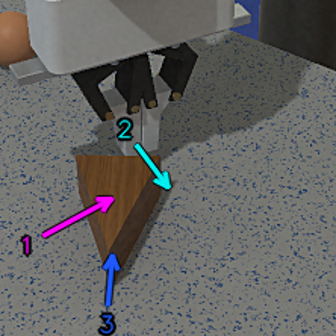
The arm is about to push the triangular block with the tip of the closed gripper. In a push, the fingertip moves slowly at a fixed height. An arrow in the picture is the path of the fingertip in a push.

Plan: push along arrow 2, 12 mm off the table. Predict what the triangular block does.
It slides, and turns clockwise by about 30° (seen from above).
